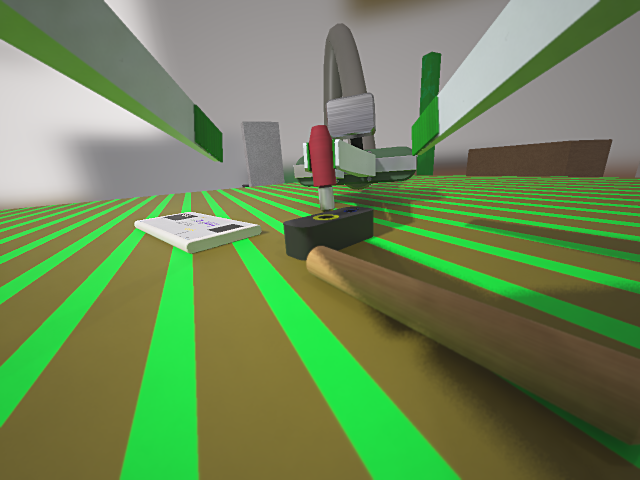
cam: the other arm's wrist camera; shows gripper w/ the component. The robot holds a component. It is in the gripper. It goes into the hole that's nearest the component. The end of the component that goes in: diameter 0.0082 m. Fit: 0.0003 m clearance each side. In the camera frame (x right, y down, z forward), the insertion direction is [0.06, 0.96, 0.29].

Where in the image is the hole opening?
[325, 217]
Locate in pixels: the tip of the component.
[327, 211]
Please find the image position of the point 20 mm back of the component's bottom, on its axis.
[324, 174]
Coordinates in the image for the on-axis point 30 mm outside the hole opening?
[322, 160]
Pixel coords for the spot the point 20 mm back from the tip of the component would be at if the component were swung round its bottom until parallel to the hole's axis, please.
[325, 174]
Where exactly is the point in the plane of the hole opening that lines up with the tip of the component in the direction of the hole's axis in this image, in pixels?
[328, 216]
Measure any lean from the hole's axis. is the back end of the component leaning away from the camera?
yes
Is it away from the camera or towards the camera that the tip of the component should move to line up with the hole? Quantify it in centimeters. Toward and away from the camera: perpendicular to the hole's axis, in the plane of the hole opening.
Can't tell exactly from this view: probably between 0.70 cm towards and 0.50 cm away. A closer look or another angle would help.
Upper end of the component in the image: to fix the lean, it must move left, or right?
right
